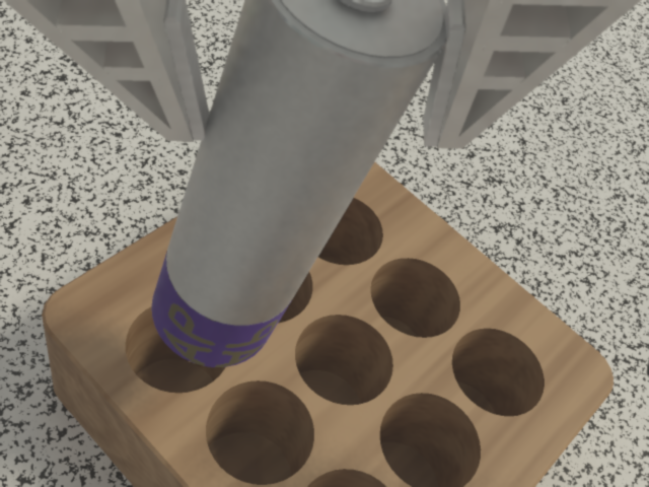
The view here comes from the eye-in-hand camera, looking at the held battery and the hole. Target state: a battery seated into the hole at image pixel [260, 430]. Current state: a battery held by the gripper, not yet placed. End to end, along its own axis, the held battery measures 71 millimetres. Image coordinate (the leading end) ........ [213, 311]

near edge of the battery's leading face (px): [197, 365]
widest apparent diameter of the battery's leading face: 123 px
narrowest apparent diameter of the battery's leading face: 106 px
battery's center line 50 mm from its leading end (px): [299, 118]
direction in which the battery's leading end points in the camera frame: [-0.32, 0.54, 0.78]
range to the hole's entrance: 15.8 cm
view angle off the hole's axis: 24°
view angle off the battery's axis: 31°
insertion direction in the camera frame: [-0.20, 0.58, 0.79]
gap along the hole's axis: 28.4 mm
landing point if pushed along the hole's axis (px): [200, 384]
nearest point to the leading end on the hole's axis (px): [284, 364]
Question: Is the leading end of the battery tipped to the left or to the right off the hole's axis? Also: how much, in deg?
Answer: left, 7°
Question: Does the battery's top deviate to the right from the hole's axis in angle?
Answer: yes
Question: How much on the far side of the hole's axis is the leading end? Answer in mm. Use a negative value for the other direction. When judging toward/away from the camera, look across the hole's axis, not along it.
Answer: 6.5
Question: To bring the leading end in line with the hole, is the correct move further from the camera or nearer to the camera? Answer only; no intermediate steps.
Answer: nearer
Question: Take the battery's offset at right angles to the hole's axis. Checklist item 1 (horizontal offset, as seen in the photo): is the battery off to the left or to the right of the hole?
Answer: Left
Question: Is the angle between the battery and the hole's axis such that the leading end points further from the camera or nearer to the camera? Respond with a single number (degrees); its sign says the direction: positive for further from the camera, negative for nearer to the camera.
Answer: 0
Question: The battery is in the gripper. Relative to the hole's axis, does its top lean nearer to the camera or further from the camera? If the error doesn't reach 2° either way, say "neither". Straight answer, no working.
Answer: neither
